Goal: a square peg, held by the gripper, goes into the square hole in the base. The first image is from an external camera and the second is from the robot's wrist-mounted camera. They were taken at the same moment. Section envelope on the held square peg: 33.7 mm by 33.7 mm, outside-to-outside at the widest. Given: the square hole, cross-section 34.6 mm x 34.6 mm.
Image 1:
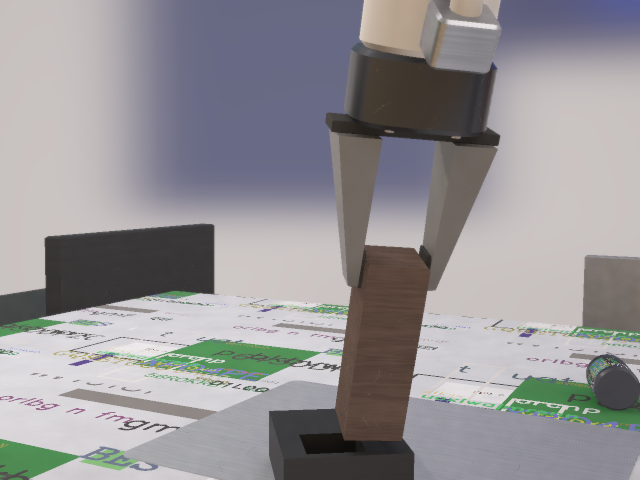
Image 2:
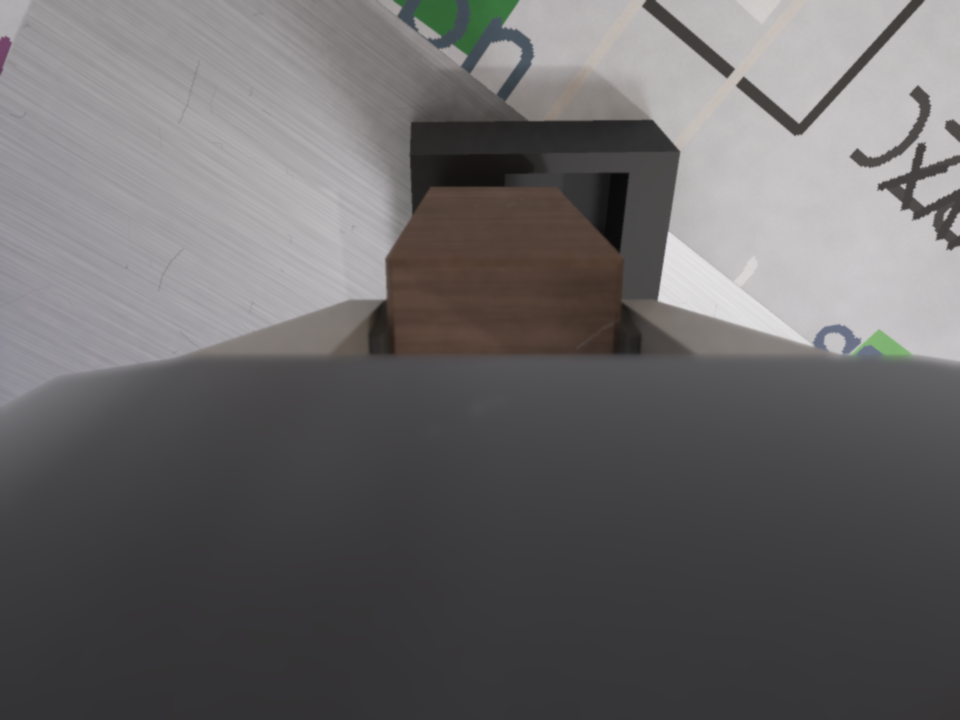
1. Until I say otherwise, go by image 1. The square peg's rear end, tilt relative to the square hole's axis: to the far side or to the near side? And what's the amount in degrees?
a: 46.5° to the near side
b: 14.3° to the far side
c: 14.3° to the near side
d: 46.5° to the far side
c

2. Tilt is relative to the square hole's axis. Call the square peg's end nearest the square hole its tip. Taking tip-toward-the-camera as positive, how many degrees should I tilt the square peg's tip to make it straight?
14.3 degrees

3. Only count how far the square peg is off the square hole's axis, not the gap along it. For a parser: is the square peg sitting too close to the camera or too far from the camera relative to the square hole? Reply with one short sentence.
It is too far from the camera.

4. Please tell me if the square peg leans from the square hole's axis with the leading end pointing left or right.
Left

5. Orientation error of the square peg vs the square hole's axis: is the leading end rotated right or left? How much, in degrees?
Left, 6.5°

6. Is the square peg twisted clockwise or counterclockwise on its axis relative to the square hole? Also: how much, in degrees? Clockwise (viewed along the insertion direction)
0.0°

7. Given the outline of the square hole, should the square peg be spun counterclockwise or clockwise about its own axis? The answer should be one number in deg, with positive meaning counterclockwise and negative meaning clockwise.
0.0

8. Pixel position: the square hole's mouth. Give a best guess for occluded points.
(332, 442)

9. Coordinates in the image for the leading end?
(367, 425)

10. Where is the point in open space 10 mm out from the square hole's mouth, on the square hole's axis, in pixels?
(332, 426)

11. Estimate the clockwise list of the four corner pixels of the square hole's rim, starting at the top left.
(298, 434), (355, 432), (367, 451), (306, 454)

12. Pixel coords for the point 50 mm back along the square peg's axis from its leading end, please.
(378, 349)

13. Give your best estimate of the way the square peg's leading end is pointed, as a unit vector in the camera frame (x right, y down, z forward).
[-0.11, 0.94, 0.32]

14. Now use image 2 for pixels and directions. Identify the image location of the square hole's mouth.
(563, 231)

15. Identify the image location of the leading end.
(493, 248)

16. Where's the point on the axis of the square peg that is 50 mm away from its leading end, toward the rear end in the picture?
(496, 288)

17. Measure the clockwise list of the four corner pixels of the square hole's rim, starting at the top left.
(505, 174), (629, 172), (616, 283), (502, 286)

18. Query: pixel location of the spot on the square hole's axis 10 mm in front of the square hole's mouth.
(568, 246)

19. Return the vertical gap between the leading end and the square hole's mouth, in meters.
0.009 m

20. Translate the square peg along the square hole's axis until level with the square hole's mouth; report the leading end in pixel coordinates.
(490, 234)

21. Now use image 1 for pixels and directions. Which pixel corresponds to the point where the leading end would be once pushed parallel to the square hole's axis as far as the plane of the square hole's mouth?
(367, 441)
